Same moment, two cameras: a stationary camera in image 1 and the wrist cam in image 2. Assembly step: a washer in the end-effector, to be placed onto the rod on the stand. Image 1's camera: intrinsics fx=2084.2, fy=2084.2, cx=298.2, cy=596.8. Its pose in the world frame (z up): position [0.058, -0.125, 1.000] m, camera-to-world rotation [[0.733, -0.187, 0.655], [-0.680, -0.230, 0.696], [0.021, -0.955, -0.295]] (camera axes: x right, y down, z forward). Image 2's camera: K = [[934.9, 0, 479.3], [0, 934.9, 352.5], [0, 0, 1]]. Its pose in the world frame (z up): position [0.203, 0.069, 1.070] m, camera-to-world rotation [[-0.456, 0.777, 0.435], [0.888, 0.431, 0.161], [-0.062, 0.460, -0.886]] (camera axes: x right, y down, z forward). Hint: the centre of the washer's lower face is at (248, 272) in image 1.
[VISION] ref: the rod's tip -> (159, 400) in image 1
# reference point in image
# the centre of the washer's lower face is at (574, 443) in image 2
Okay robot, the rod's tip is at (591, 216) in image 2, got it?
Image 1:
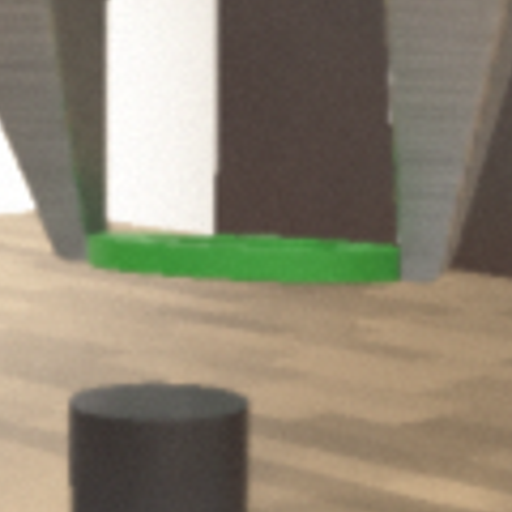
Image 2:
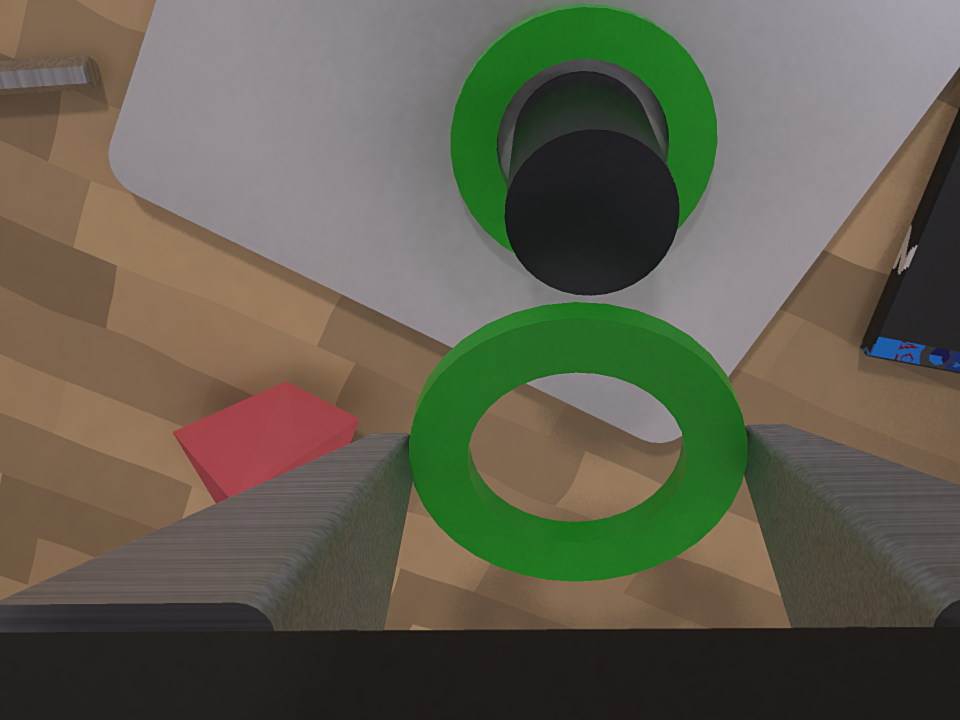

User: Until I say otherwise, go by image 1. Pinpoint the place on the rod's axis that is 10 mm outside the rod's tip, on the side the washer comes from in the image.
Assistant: (159, 329)

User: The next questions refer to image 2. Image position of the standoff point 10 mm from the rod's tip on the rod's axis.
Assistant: (594, 240)

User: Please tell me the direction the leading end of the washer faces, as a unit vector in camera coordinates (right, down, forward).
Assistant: [0.05, -0.54, 0.84]

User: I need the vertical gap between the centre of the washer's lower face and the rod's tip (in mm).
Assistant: 14

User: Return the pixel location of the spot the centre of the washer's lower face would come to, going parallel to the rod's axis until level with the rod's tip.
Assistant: (572, 395)

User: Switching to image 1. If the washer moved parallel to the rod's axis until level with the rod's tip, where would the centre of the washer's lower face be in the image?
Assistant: (247, 364)

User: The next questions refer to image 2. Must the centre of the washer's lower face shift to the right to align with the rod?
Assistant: yes

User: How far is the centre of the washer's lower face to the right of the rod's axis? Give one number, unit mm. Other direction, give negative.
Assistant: -5

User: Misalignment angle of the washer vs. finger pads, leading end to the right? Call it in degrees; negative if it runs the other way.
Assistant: 0

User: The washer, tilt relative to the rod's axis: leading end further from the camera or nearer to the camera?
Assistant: nearer

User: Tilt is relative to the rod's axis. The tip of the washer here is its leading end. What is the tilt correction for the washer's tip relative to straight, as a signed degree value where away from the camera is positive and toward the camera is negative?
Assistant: +6°

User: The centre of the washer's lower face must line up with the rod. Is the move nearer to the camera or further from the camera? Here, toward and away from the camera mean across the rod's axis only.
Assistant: nearer

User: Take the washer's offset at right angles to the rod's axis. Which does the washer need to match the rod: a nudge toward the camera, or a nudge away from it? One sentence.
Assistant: It needs a nudge toward the camera.

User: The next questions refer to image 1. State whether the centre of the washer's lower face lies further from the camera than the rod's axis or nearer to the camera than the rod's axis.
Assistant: further

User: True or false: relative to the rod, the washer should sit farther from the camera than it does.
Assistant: False
